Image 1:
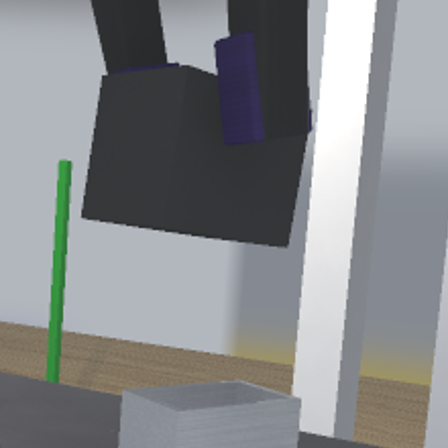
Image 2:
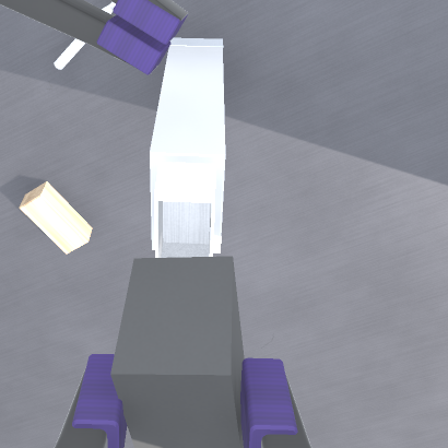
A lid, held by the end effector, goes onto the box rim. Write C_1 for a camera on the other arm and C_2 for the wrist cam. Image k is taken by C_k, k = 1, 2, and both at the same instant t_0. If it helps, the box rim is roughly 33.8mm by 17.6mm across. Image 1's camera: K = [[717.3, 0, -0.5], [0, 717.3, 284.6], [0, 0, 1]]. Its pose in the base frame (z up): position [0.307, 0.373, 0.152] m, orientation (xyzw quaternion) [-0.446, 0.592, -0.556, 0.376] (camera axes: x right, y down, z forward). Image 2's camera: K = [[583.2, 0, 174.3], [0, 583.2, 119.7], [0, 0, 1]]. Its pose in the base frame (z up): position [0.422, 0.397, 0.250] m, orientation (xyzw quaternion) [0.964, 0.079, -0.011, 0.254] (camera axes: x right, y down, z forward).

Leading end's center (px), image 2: [192, 312]
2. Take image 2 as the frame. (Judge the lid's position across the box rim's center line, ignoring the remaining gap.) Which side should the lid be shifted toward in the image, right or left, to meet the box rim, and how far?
Left, 3.4 mm
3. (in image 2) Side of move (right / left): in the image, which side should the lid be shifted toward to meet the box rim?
Left
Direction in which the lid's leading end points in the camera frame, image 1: [-0.14, 0.99, 0.09]
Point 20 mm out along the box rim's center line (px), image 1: [219, 300]
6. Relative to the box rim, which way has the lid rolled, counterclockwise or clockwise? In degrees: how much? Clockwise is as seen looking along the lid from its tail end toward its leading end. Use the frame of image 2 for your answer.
7° counterclockwise
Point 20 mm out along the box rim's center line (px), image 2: [180, 291]
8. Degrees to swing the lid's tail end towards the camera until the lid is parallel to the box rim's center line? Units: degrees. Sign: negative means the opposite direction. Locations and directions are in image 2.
5
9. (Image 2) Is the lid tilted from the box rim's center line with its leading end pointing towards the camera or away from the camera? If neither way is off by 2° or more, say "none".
Towards
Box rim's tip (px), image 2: [184, 242]
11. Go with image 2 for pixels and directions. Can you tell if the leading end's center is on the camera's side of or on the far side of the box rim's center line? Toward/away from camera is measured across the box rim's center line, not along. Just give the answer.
Camera's side
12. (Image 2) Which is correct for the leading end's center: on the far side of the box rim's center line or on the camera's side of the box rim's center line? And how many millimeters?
7.5 mm to the camera's side
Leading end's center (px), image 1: [185, 233]
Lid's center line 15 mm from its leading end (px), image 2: [188, 368]
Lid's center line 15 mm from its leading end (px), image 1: [197, 161]
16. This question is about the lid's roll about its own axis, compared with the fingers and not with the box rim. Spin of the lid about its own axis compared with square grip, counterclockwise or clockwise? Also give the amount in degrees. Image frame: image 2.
8° counterclockwise
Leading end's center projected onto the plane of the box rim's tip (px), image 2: [196, 223]
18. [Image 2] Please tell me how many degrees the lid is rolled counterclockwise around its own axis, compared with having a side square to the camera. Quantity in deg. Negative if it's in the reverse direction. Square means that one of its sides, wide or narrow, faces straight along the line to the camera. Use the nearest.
10
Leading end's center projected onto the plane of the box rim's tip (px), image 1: [173, 392]
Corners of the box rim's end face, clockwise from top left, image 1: [122, 389], [239, 379], [301, 398], [178, 411]
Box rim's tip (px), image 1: [212, 394]
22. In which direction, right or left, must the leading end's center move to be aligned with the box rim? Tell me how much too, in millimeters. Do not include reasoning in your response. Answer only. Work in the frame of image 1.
7.9 mm right
